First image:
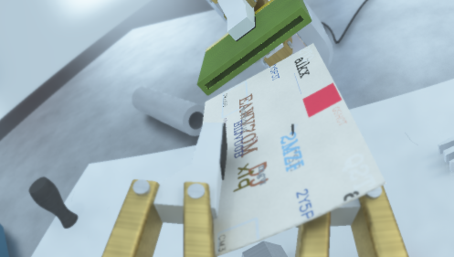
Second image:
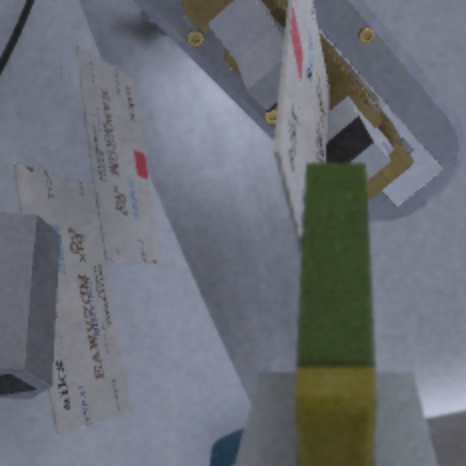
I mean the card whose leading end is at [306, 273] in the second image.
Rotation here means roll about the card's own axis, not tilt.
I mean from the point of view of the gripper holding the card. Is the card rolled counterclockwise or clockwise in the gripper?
Counterclockwise
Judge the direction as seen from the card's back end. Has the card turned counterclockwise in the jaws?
Yes
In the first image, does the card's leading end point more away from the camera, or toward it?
Away
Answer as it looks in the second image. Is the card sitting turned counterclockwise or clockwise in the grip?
Clockwise
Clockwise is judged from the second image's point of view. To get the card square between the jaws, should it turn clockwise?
No
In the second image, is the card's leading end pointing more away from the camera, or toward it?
Toward
